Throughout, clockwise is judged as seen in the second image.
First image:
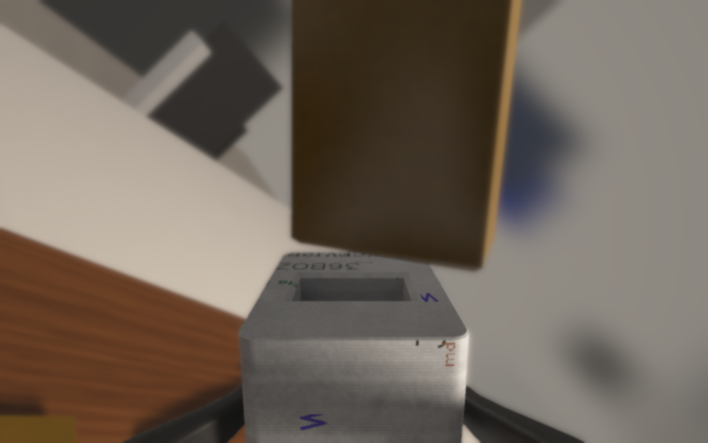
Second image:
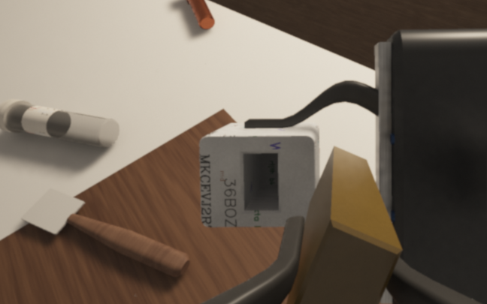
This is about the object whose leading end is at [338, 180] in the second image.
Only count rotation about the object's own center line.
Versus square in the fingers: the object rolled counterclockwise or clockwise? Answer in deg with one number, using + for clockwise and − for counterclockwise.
+24

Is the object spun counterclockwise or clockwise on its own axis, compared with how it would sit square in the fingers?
clockwise
